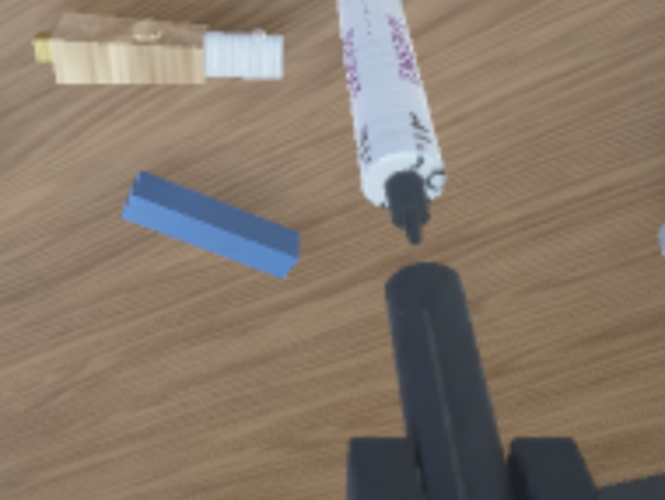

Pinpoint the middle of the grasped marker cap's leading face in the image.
(422, 285)

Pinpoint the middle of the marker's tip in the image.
(415, 240)

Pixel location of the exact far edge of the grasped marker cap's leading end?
(427, 308)

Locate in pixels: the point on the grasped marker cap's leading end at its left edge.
(384, 291)

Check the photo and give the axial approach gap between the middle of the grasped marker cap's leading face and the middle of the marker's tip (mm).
9.4 mm

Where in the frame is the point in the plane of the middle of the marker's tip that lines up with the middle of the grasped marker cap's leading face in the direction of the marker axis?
(412, 235)

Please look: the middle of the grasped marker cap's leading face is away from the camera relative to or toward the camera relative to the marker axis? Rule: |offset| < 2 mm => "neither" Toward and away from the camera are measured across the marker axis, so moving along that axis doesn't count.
neither

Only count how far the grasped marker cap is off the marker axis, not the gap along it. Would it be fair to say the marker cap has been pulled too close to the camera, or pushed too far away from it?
pulled

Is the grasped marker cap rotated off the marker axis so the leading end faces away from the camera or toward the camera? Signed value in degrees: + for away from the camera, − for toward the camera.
0.0
